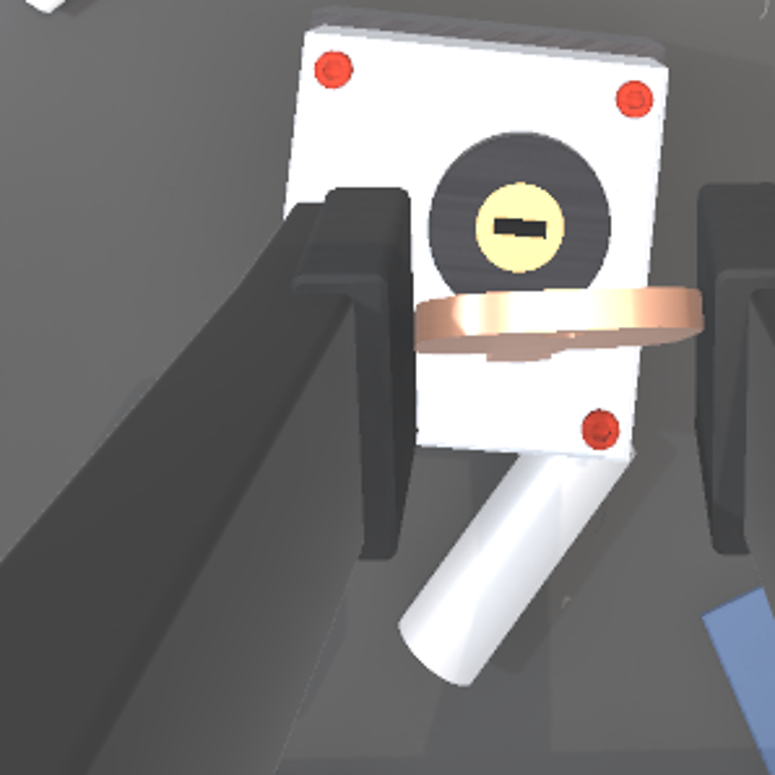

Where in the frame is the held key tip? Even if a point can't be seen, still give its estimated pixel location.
(519, 352)

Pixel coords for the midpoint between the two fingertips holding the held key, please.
(555, 313)

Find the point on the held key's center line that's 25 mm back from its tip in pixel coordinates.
(540, 334)

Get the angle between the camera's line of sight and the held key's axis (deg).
6

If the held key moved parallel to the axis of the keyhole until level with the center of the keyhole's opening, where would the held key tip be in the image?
(512, 241)

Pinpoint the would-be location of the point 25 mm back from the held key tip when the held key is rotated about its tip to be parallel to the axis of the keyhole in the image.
(524, 419)

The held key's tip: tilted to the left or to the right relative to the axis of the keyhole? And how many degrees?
4 degrees left

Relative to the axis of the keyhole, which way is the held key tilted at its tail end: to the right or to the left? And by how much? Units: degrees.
4 degrees right

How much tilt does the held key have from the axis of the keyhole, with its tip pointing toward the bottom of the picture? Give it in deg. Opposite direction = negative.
19

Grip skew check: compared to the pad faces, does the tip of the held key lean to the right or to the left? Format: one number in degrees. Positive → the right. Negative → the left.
-7

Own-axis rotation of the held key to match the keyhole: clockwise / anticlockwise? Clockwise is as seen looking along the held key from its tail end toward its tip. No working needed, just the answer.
clockwise

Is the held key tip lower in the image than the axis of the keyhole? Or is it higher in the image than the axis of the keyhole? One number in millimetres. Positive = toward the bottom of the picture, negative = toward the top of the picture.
2.3

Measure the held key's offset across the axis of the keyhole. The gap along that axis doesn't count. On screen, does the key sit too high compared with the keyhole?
No
